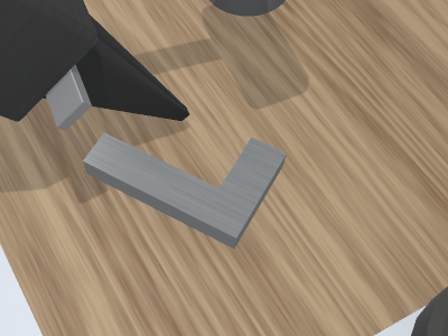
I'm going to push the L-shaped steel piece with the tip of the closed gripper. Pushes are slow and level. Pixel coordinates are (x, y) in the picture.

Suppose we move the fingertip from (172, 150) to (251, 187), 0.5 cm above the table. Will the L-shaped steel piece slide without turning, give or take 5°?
No.
